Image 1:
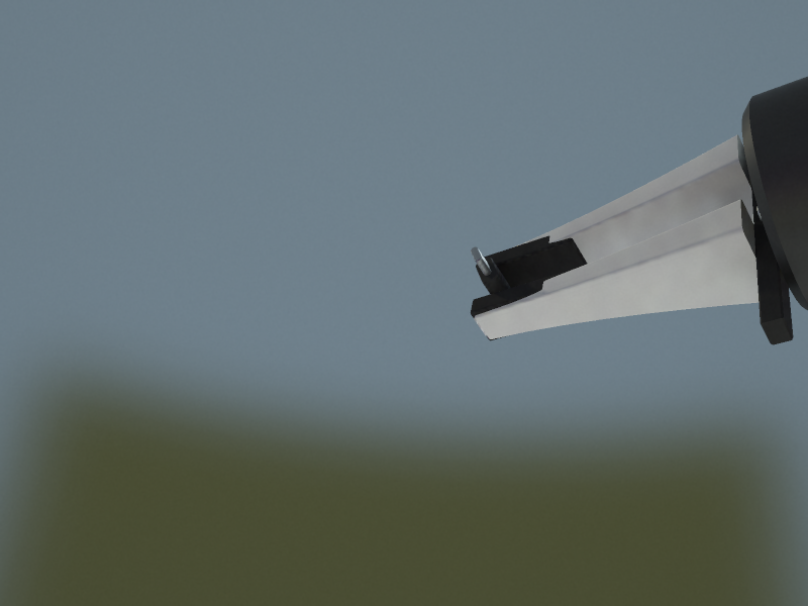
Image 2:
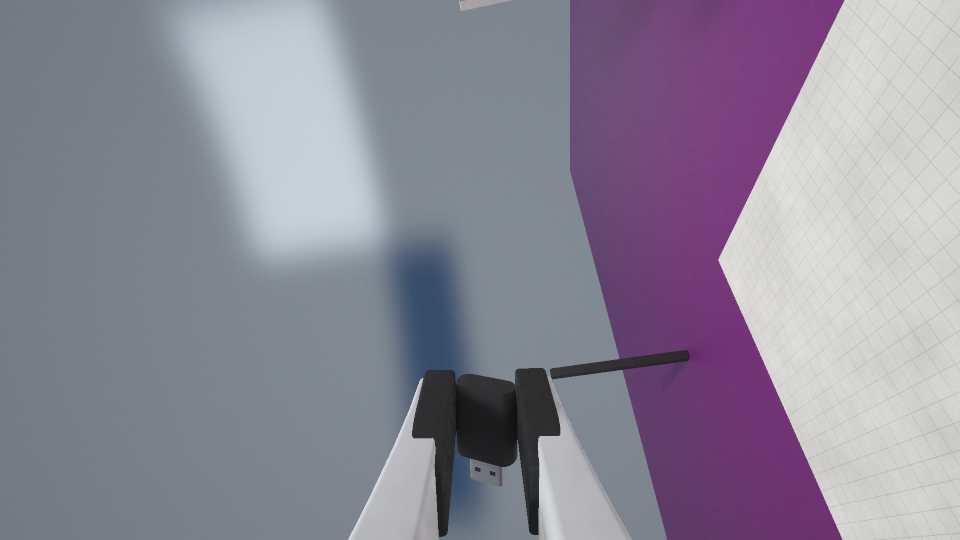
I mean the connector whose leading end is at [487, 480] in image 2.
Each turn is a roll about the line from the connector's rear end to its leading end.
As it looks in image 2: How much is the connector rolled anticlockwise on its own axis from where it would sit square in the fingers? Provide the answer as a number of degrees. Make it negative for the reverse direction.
-23
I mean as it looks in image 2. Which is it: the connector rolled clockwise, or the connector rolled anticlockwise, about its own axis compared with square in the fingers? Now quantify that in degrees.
23 degrees clockwise
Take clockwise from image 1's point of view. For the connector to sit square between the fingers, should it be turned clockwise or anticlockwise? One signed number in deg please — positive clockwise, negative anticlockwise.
23
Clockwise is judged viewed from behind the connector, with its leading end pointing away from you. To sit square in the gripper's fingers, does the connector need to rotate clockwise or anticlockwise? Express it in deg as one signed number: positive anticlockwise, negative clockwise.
23
